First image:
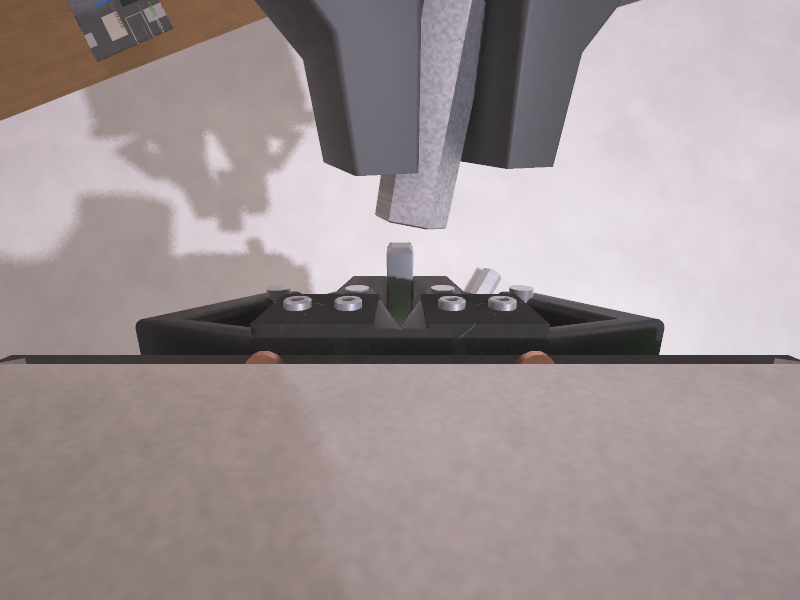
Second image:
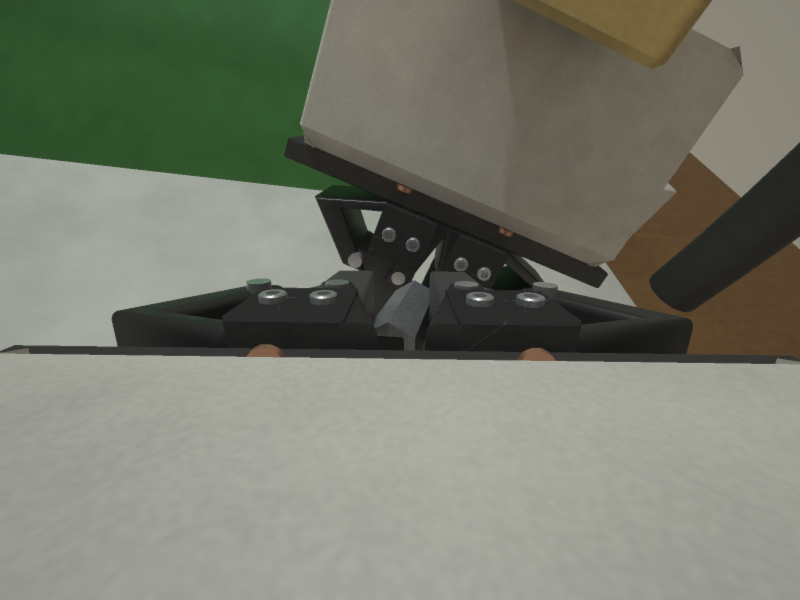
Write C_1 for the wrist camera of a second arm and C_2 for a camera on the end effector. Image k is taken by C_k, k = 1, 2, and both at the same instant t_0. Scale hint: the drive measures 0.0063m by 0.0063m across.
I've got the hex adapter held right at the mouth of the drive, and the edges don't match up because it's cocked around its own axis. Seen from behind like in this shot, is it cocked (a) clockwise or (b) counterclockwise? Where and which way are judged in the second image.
b

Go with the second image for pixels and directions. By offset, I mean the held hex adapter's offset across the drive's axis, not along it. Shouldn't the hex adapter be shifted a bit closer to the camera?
No

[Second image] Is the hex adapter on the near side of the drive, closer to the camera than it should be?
Yes

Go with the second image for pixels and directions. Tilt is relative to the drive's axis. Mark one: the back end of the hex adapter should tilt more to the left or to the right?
right

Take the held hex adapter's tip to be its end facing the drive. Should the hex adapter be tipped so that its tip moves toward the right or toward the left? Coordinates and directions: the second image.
Its tip should move toward the left.

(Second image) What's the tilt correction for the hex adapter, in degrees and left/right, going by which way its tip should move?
11° left

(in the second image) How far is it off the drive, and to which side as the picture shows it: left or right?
6.1 mm to the right

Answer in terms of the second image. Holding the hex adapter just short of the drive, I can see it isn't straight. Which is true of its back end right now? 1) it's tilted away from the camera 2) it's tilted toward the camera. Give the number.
1

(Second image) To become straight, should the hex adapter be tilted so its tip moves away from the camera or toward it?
It should be tilted so its tip moves away from the camera.
